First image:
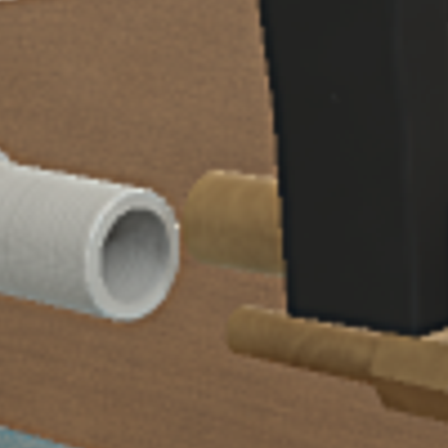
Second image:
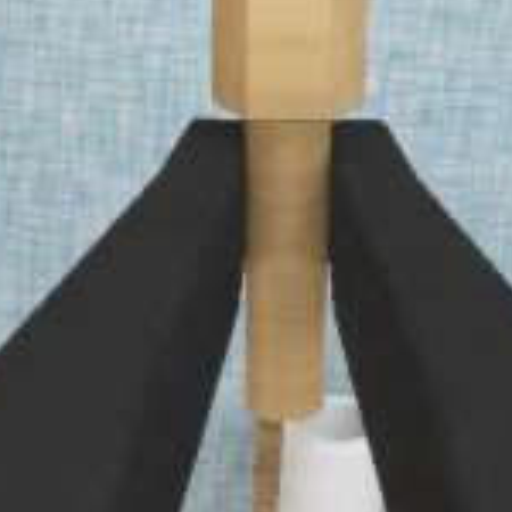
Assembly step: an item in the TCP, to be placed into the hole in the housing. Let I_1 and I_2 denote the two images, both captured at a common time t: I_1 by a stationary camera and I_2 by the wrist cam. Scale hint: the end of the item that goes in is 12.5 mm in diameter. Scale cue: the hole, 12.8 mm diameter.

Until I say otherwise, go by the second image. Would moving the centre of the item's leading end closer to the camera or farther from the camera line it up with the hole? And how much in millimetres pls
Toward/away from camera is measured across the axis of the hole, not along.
farther, 5 mm
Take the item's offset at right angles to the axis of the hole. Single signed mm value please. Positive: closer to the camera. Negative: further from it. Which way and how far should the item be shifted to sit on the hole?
-5
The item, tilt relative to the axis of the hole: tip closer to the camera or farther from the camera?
farther
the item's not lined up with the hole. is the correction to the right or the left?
to the right
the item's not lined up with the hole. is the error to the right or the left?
to the left
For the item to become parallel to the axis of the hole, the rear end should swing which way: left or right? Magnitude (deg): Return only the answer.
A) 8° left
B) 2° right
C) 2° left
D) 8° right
B
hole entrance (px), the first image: (135, 255)
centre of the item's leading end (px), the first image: (214, 218)
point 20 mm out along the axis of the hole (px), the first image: (246, 279)
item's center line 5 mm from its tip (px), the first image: (242, 222)
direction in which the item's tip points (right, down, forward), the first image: [-0.78, -0.11, 0.61]
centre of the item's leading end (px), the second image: (284, 401)
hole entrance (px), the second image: (337, 420)
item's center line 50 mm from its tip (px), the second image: (288, 101)
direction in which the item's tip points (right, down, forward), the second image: [-0.01, 0.99, 0.15]
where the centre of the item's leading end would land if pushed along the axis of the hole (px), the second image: (283, 431)
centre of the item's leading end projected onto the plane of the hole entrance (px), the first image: (183, 211)
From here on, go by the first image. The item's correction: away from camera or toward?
Toward the camera.
